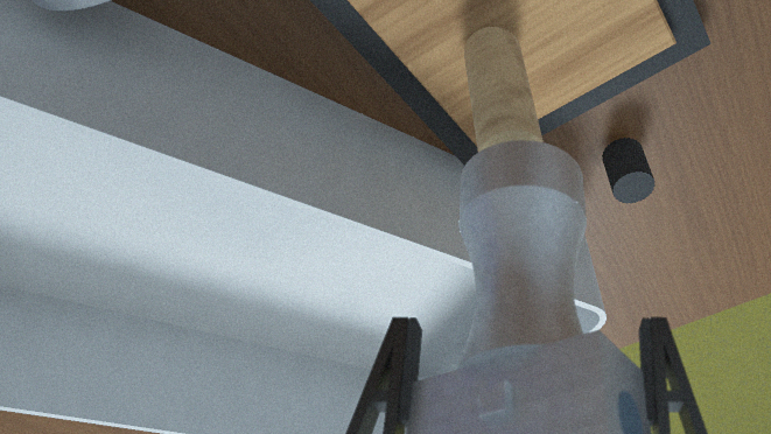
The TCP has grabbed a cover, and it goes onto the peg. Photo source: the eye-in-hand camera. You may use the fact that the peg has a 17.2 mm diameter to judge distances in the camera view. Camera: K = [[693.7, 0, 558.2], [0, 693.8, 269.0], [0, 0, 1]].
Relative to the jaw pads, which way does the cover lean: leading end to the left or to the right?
Left

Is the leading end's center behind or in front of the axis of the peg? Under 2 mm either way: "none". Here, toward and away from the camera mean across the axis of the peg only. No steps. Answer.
In front

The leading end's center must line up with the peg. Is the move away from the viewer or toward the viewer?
Away

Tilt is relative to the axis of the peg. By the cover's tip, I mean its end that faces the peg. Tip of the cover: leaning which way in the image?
Right

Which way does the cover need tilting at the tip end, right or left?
Left

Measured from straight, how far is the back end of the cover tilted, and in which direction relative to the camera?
6°, away from the camera

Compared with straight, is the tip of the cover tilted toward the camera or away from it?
The tip is tilted 6° toward the camera.

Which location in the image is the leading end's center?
(522, 181)

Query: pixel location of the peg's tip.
(513, 161)

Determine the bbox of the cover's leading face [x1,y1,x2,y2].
[460, 139, 582, 218]

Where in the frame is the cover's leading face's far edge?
(529, 218)

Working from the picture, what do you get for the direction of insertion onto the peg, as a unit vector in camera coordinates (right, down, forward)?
[-0.17, -0.76, 0.62]

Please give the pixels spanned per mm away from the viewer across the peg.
2.9

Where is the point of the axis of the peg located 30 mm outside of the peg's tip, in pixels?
(529, 248)

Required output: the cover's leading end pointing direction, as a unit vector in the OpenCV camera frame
[-0.05, -0.84, 0.54]

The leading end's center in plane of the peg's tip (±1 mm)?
No

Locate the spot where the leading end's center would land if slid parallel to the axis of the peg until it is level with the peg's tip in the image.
(509, 116)
